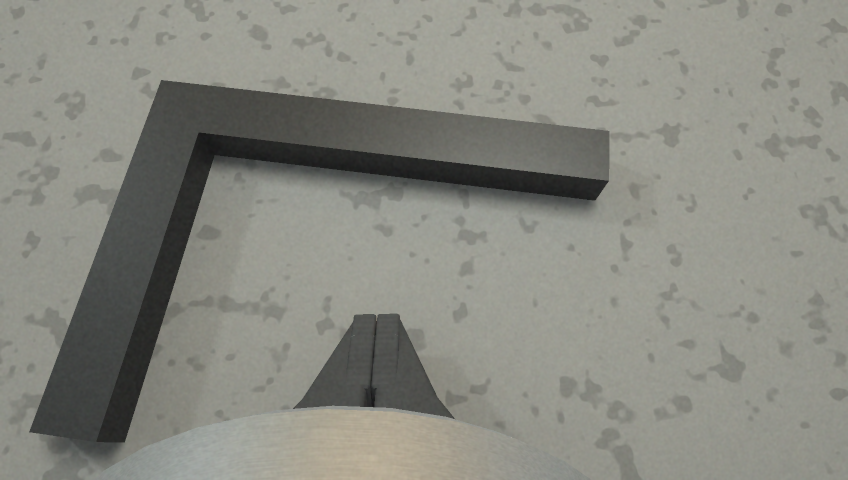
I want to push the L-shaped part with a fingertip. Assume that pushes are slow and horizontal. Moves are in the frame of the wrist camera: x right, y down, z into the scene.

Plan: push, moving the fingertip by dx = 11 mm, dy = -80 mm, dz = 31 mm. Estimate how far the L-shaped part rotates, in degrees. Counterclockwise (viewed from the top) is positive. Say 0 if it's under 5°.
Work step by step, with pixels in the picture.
The push goes from (378, 330) to (423, 36).
In the picture, it goes mostly up.
The center of mass is at (289, 188).
The push's line passes right of the center of mass.
Pushing up, right of the center of mass, turns it counterclockwise.
Answer: 30
